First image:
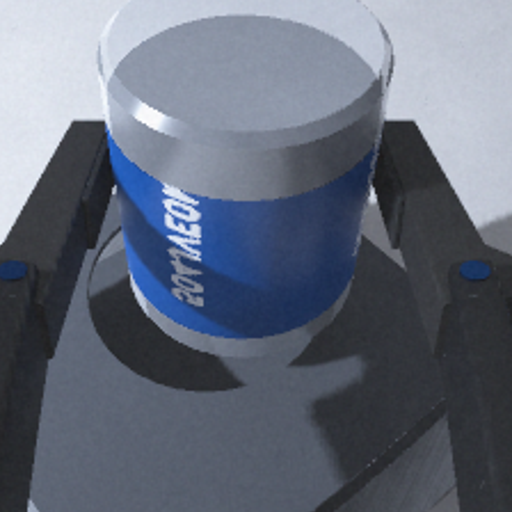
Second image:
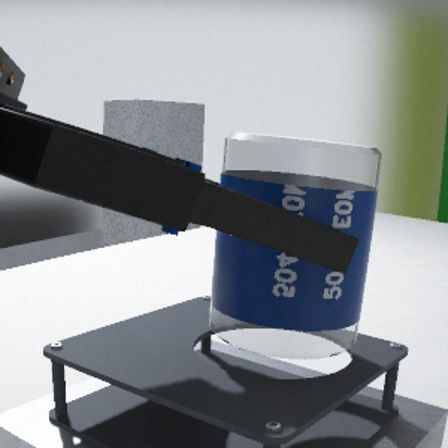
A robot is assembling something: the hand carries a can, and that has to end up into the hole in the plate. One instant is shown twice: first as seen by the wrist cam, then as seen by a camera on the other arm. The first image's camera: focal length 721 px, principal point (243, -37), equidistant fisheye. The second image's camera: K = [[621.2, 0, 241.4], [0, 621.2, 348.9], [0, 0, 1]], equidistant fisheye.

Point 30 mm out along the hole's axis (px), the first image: (201, 214)
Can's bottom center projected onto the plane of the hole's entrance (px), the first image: (241, 284)
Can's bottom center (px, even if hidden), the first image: (241, 266)
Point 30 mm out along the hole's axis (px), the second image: (278, 271)
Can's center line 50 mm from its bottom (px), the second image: (297, 197)
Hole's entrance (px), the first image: (206, 284)
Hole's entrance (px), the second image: (273, 347)
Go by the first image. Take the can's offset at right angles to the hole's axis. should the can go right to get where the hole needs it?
no
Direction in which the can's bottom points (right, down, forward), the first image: [-0.01, 0.86, 0.51]
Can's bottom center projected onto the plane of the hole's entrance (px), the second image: (280, 355)
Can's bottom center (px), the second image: (282, 333)
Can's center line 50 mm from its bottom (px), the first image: (244, 119)
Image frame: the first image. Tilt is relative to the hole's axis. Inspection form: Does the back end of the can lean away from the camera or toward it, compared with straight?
The back end leans 2° away from the camera.
